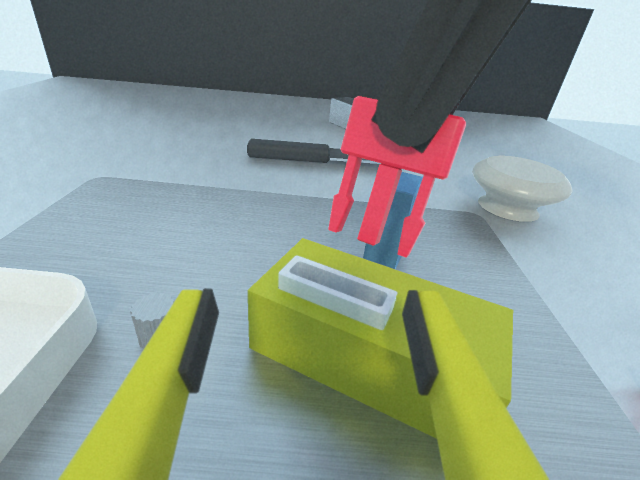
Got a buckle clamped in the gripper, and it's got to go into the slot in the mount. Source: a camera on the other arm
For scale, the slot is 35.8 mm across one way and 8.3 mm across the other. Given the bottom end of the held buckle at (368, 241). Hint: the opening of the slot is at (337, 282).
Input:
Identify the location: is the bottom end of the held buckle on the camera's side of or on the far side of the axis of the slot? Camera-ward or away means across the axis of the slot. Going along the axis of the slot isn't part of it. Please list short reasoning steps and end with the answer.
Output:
Bottom at (368, 241), slot at (337, 282)
Gap along the axis ≈ 9.4 mm
Pushed straight in, it lands at (364, 262)
Its miss has a component of 24.9 px away from the camera
Scale that way ≈ 1.61 px/mm
Offset = 24.9 / 1.61 = 15.5 mm
=> Far side

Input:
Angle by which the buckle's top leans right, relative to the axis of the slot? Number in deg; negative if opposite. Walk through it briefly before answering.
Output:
Bottom at (368, 241)
30 mm back along its center line: (392, 162)
If it were straight, that would be at (382, 165)
The difference has a component of 10.3 px right
At about 2.97 px/mm, that's 10.3 / 2.97 = 3.5 mm
Its top leans asin(3.5 / 30) = 7° that way, so its bottom points left
=> 7

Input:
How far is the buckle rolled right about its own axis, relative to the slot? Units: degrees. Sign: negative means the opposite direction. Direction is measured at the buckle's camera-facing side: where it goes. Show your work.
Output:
Across its bottom, its midline runs from (331, 228) to (408, 256)
Matched to the slot, that would run from (330, 228) to (408, 255)
So it's rolled about 1° left
=> -1

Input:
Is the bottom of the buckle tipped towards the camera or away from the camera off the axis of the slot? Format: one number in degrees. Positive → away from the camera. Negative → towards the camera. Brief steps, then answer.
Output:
If it were straight, the buckle would be seen about 58° from end-on
It's seen about 78° from end-on
Its top leans 78 - 58 = 20° away from the camera, so its bottom points towards the camera
=> -20

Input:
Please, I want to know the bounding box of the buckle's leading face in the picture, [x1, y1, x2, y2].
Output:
[327, 228, 409, 257]

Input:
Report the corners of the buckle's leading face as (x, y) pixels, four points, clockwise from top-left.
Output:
(327, 229), (334, 228), (409, 254), (406, 257)

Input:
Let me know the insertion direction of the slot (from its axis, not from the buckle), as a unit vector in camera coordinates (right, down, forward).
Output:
[-0.08, 0.83, 0.55]

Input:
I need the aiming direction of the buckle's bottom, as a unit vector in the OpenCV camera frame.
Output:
[-0.25, 0.93, 0.25]

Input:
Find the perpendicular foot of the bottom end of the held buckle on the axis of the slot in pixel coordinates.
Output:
(340, 261)
